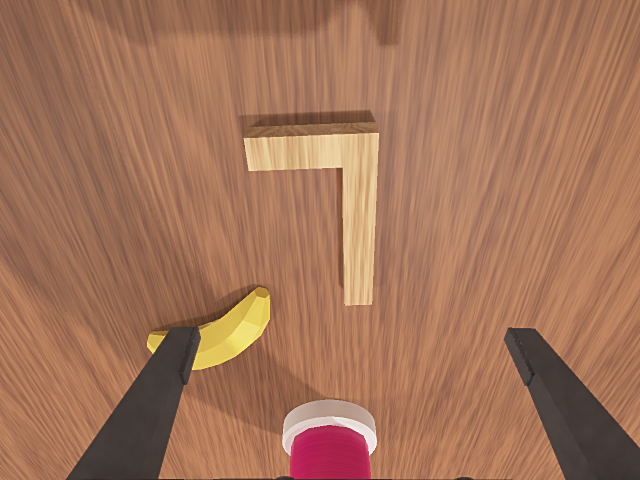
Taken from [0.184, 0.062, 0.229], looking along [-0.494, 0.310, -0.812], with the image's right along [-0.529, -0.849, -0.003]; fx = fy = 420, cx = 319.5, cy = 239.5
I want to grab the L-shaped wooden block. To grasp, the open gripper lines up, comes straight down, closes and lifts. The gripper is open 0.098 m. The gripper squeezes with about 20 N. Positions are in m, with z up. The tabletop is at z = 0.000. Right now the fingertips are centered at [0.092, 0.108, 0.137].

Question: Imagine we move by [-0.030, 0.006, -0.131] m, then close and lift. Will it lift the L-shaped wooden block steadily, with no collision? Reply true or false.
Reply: true
